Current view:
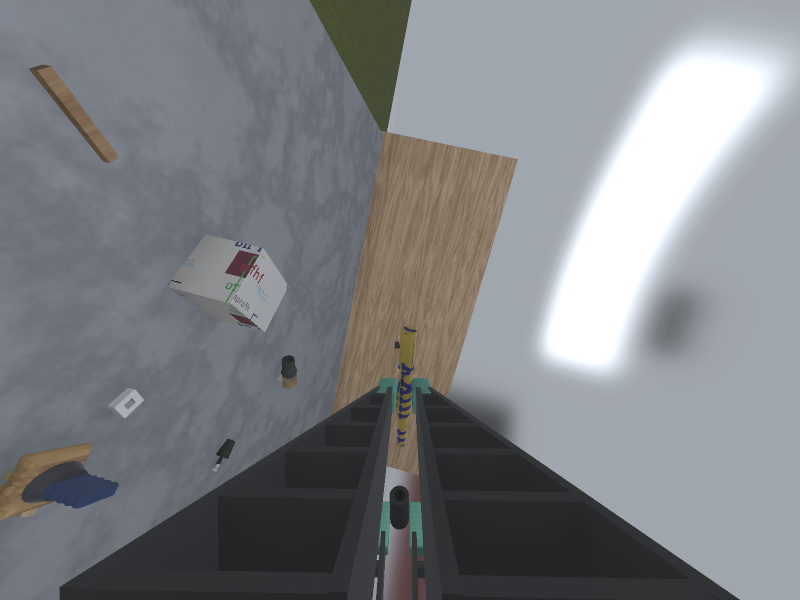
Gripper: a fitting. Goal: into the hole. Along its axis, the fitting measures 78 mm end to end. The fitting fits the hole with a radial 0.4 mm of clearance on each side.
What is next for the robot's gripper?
Swing the fitting's back end 3 degrees left, pivoting on its tip. Shift the fitting 0.1 cm left and 1.4 cm closer to the camera. Then guide it straight in.
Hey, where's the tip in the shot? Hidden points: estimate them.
(400, 442)
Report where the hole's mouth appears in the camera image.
(399, 495)
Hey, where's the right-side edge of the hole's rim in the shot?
(404, 494)
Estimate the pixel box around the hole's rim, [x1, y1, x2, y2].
[393, 489, 404, 500]
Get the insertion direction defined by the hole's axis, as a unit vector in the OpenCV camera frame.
[0.00, 0.92, 0.39]
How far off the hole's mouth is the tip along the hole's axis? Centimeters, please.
2.6 cm
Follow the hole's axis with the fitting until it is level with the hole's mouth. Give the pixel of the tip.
(401, 471)
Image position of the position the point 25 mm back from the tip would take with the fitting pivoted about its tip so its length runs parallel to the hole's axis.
(400, 411)
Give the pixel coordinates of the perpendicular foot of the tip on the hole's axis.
(399, 465)
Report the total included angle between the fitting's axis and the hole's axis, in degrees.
3
